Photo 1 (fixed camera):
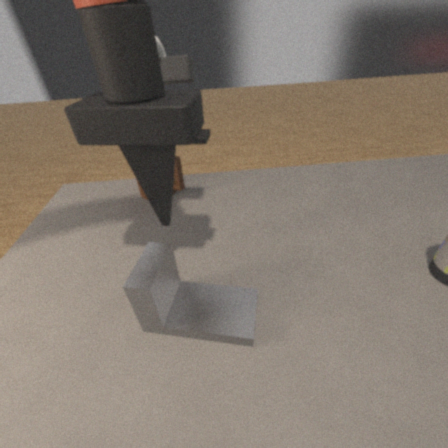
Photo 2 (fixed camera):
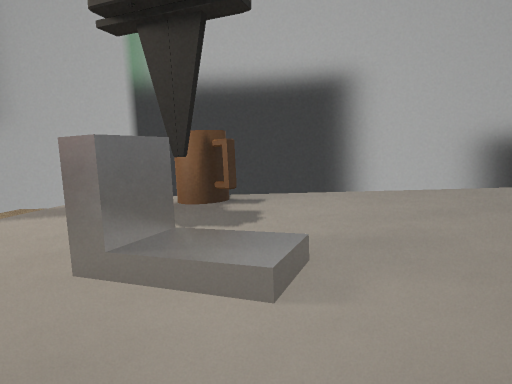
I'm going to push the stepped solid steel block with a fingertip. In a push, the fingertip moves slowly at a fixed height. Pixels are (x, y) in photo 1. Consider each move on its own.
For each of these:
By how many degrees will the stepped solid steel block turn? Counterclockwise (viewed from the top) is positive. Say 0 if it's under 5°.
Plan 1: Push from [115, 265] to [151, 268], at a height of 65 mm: 0
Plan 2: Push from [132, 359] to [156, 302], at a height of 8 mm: -21
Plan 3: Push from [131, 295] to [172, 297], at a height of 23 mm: 0
